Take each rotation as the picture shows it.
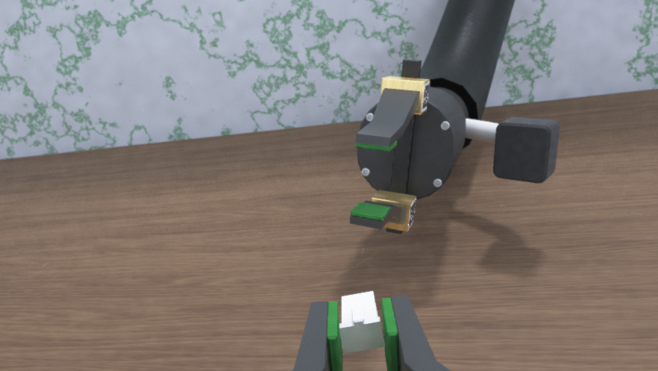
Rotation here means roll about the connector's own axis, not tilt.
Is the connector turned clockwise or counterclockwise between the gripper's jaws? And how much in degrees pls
Counterclockwise, 6.8°
